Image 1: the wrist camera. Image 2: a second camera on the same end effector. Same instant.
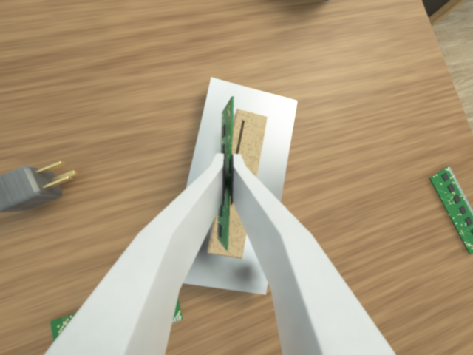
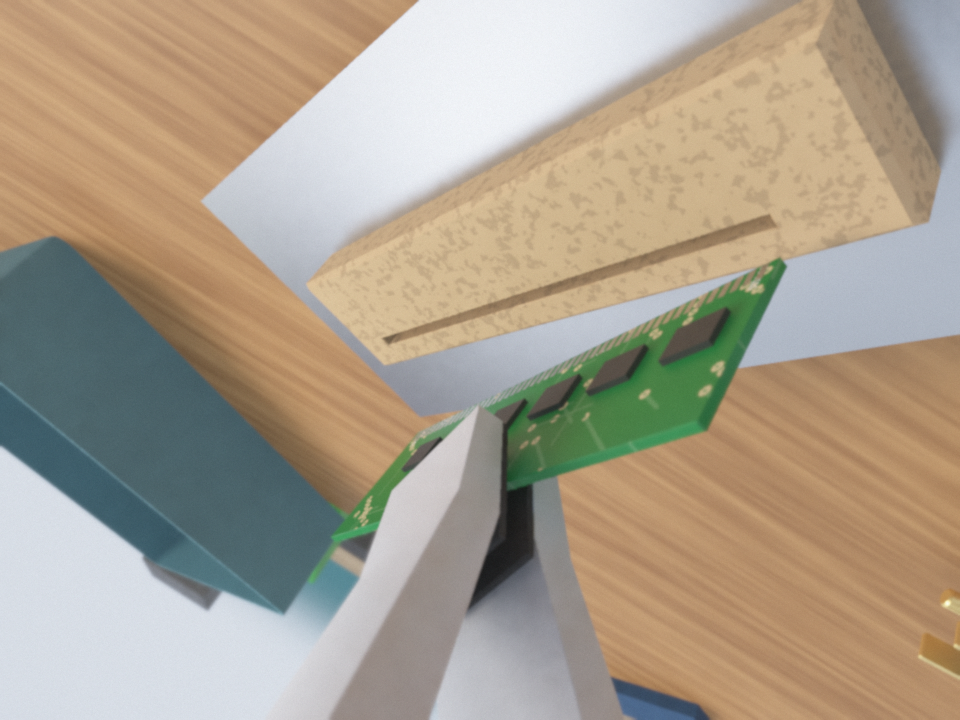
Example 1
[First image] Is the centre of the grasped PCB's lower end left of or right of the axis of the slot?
Left
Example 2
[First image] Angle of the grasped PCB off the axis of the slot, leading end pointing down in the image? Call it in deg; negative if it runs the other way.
-4
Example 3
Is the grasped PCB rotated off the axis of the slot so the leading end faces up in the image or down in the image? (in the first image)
Up
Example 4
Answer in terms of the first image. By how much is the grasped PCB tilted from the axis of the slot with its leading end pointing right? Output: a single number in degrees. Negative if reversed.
-7
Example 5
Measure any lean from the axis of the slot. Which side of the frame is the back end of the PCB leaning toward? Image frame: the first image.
Right
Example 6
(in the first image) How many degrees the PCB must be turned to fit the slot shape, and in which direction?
10° clockwise
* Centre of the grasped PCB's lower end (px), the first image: (220, 174)
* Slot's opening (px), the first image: (232, 175)
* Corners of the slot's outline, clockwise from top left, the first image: (241, 122), (244, 122), (222, 232), (220, 231)
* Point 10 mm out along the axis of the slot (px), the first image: (234, 173)
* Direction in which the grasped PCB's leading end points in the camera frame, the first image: [-0.28, 0.03, 0.96]
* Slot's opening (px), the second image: (525, 298)
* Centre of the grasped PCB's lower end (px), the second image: (551, 372)
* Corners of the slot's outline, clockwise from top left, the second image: (386, 337), (756, 219), (764, 231), (392, 344)
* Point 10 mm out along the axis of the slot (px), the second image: (501, 337)
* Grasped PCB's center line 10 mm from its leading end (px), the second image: (524, 408)
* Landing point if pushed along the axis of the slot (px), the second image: (571, 336)
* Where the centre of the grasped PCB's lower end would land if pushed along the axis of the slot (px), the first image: (219, 175)
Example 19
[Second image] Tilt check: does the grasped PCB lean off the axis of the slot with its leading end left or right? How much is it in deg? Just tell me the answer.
5° right
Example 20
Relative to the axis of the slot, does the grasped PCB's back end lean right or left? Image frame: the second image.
Left
